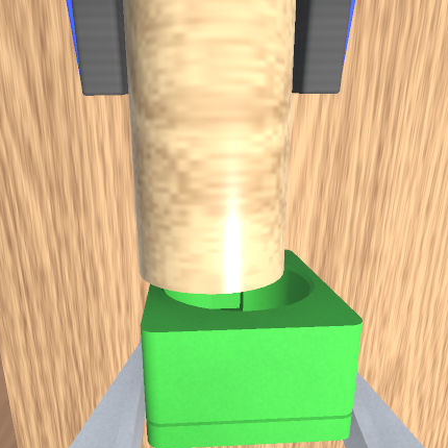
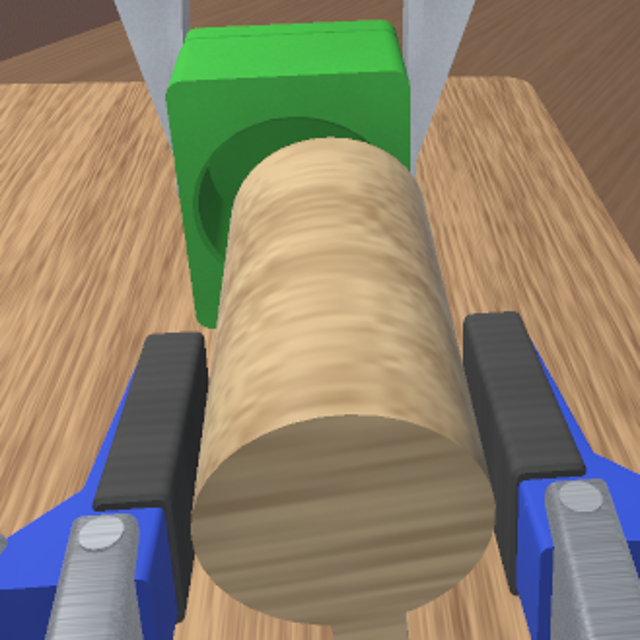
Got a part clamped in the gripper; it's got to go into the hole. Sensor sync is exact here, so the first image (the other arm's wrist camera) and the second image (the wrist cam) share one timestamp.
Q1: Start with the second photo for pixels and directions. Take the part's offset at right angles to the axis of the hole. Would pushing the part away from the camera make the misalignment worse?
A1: Yes
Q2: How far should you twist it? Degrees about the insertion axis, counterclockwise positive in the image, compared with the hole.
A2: -7
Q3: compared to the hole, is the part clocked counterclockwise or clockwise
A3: counterclockwise
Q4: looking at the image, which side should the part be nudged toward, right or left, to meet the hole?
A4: left
